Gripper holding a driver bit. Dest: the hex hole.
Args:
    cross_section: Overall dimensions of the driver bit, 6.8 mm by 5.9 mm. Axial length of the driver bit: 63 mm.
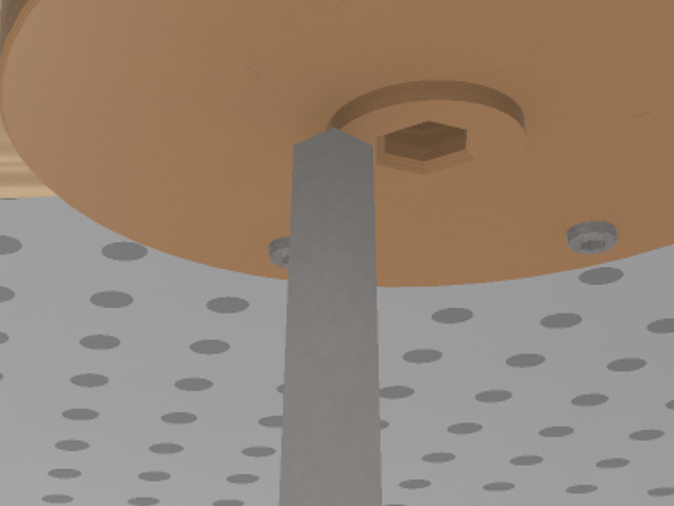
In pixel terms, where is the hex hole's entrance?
(426, 148)
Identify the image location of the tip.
(333, 161)
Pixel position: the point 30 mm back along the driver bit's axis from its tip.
(331, 455)
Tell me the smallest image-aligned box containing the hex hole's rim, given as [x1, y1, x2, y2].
[385, 127, 468, 168]
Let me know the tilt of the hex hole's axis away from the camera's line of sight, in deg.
63°
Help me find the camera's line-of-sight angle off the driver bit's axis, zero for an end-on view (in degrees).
36°
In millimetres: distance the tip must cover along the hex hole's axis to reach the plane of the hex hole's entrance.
2.0 mm
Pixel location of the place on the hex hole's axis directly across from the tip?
(428, 172)
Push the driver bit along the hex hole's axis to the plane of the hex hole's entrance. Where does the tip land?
(332, 137)
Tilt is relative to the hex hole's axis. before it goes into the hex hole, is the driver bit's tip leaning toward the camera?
no
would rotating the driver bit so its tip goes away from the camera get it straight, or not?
no
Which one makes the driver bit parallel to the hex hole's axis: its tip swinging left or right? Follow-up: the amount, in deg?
Left, 1°
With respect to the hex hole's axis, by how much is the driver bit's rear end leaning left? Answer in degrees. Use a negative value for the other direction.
1
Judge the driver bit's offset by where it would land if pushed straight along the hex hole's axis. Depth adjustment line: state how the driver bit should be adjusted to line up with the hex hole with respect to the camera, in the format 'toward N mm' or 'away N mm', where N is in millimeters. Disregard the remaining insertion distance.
away 2.9 mm
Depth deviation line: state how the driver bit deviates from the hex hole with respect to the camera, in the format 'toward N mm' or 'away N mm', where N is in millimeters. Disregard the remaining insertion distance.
toward 2.9 mm
